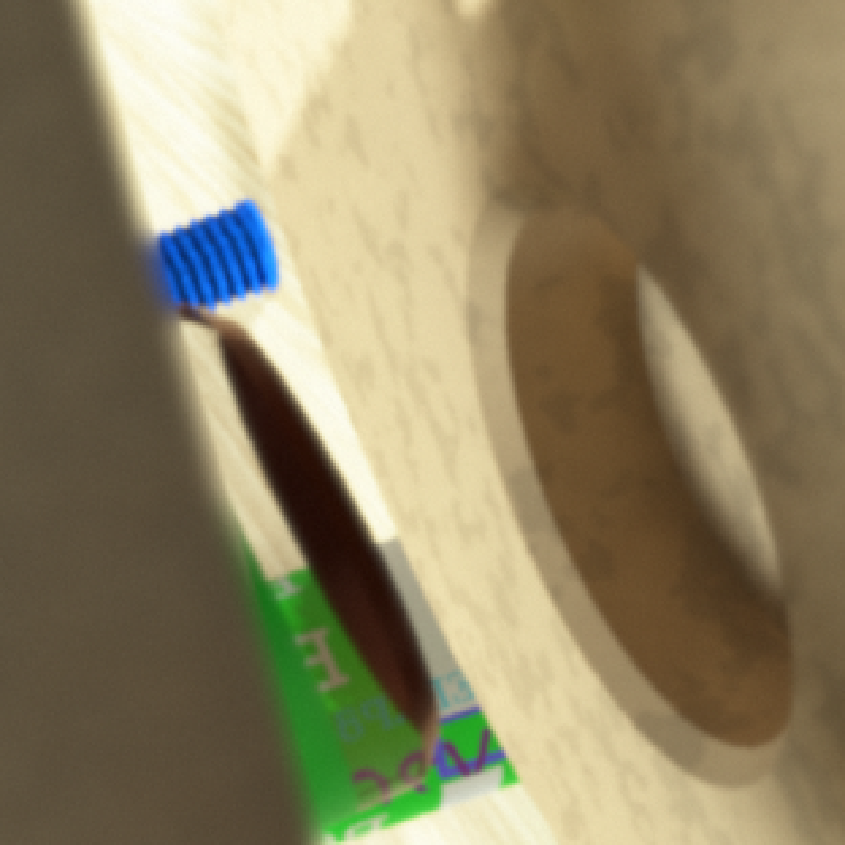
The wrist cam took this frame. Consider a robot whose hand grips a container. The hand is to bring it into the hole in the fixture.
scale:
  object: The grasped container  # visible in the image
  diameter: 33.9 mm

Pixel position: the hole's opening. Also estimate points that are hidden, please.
[605, 486]
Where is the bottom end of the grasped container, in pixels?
[323, 528]
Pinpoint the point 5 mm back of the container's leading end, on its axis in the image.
[252, 562]
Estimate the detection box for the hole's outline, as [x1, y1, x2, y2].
[478, 212, 769, 757]
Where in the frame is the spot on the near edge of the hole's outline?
[725, 450]
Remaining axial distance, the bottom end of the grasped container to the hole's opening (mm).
18 mm
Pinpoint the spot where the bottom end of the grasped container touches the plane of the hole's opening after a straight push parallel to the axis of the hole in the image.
[592, 433]
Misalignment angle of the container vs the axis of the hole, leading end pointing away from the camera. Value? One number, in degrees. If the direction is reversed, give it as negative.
-2
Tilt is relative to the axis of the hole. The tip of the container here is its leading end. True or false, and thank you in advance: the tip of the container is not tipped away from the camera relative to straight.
True
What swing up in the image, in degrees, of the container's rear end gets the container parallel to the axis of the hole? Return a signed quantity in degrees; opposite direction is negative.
6
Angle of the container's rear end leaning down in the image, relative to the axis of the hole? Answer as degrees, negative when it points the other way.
6
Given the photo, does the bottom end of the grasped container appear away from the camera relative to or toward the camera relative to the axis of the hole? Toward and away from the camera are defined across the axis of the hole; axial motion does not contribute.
Toward
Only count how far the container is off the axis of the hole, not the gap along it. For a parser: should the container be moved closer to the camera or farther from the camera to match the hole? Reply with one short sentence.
It should be moved farther from the camera.
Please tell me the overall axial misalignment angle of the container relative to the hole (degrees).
7 deg
